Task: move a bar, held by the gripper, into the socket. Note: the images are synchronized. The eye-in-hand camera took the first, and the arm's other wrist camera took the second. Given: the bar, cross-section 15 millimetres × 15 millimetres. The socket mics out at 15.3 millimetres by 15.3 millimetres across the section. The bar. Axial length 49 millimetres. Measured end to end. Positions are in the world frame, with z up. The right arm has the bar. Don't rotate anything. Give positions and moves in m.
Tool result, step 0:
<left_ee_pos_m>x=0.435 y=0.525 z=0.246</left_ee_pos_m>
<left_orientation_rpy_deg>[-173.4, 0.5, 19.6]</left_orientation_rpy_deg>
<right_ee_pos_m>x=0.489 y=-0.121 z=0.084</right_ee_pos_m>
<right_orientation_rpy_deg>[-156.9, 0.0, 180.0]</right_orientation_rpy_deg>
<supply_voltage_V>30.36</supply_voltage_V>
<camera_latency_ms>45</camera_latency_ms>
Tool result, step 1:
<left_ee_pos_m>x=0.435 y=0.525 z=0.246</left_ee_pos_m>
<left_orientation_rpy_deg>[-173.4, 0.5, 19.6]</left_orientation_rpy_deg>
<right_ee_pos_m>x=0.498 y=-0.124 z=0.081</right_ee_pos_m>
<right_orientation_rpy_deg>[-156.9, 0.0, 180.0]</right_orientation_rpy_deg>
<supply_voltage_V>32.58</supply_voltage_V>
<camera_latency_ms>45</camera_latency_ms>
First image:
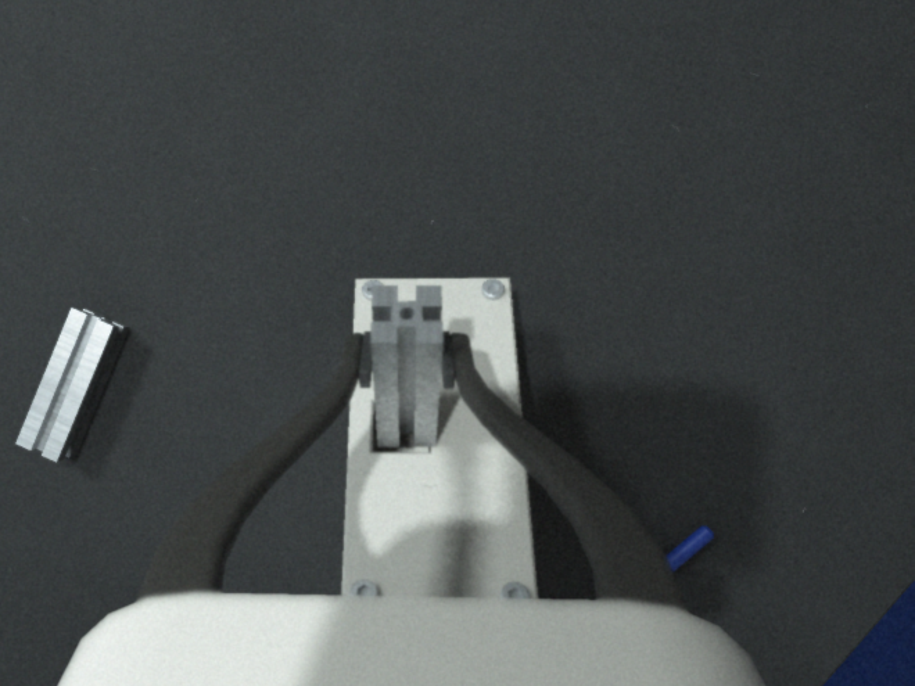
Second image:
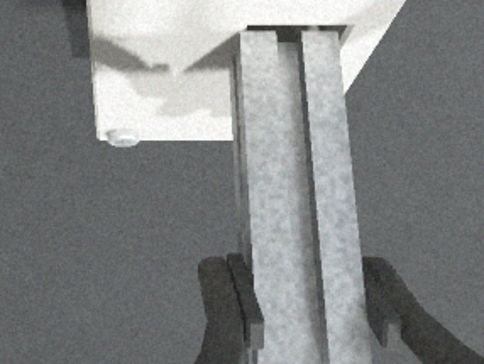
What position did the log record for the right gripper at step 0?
x=0.489 y=-0.121 z=0.084

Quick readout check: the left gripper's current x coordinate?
0.435
